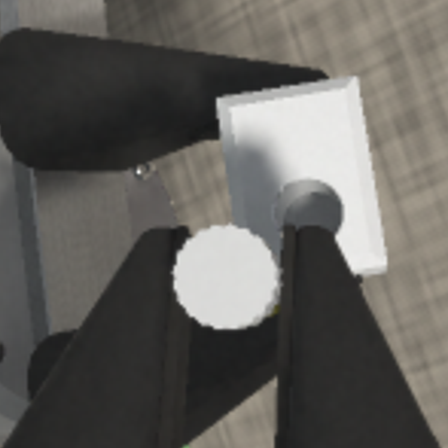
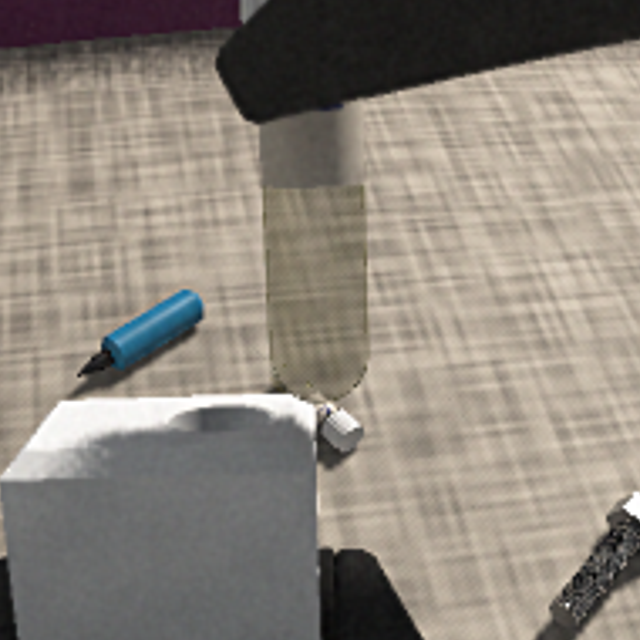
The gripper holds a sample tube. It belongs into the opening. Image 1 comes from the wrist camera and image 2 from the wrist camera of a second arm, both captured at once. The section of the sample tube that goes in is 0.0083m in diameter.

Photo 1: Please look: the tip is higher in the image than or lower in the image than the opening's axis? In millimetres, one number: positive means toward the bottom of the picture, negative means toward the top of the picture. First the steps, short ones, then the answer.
Tip at (261, 287), opening at (308, 212)
Gap along the axis ≈ 3.1 mm
Pushed straight in, it lands at (264, 288)
Its miss has a component of 75.5 px toward the bottom of the picture
Scale that way ≈ 7.41 px/mm
Offset = 75.5 / 7.41 = 10.2 mm
=> +10.2
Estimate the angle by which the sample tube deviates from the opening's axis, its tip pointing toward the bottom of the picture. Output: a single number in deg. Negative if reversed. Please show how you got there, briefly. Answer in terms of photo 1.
Tip at (261, 287)
30 mm back along its center line: (233, 279)
If it were straight, that would be at (233, 279)
The difference has a component of 0.0 px toward the bottom of the picture
At about 9.56 px/mm, that's 0.0 / 9.56 = 0.0 mm
Its rear end leans asin(0.0 / 30) = 0° that way
=> 0
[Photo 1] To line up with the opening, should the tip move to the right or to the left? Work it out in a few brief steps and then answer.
Tip at (261, 287), opening at (308, 212)
Gap along the axis ≈ 3.1 mm
Pushed straight in, it lands at (264, 288)
Its miss has a component of 44.3 px to the left
Scale that way ≈ 7.42 px/mm
Offset = 44.3 / 7.42 = 6.0 mm
=> Right
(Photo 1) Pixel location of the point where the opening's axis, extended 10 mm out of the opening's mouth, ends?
(304, 205)
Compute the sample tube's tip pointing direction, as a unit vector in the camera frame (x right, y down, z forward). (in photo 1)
[0.06, 0.18, 0.98]
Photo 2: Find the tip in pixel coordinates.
(320, 401)
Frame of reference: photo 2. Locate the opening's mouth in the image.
(219, 416)
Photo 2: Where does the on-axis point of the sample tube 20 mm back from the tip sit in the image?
(312, 160)
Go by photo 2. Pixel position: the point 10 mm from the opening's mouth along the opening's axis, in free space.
(213, 307)
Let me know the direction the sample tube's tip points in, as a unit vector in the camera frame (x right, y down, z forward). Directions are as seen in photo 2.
[0.04, 0.97, 0.26]
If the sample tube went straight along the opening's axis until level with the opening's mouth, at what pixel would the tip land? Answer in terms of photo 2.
(321, 437)
